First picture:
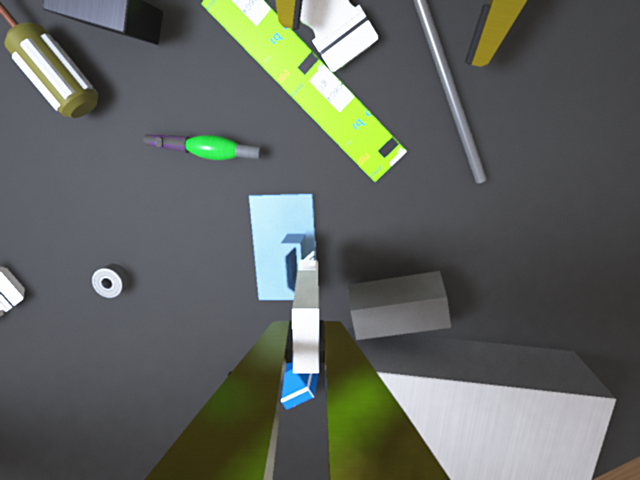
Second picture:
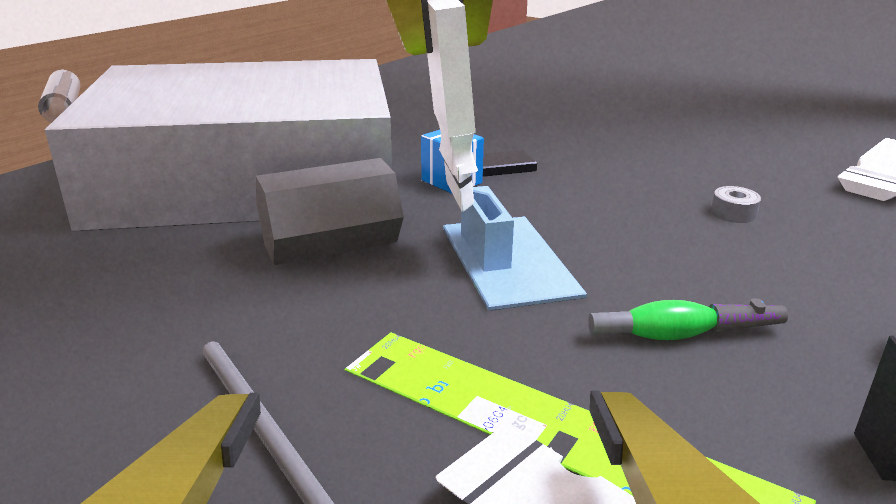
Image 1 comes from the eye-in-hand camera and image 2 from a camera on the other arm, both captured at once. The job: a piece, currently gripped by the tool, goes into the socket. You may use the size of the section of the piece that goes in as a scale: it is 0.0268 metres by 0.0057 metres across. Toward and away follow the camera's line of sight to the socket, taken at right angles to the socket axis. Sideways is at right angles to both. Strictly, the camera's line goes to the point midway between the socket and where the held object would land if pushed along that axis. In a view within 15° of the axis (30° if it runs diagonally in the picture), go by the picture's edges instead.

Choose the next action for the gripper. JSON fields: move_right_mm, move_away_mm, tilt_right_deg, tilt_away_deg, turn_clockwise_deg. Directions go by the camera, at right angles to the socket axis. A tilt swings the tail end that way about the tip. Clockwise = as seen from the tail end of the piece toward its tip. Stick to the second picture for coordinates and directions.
{"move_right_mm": 9.4, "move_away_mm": 2.8, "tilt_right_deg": 6, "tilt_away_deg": 3, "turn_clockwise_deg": -2}
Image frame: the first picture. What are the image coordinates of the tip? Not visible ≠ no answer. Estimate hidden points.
[309, 275]
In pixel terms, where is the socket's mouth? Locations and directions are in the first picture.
[292, 272]
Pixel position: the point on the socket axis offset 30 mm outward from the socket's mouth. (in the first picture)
[280, 295]
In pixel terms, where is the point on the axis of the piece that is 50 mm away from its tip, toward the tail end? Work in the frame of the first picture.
[307, 318]
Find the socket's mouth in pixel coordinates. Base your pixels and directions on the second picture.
[486, 203]
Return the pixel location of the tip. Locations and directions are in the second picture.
[461, 195]
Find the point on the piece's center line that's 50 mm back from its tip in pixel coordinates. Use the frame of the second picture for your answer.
[447, 59]
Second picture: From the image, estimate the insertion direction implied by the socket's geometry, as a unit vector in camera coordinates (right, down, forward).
[-0.01, 0.88, 0.48]
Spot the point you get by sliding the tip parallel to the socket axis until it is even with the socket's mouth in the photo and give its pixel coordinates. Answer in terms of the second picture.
[461, 206]
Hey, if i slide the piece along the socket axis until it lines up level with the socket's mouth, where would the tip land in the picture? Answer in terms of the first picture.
[310, 272]
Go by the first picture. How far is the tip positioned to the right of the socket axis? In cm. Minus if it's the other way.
0.89
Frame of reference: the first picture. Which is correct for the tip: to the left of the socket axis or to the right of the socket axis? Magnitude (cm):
Right, 0.89 cm
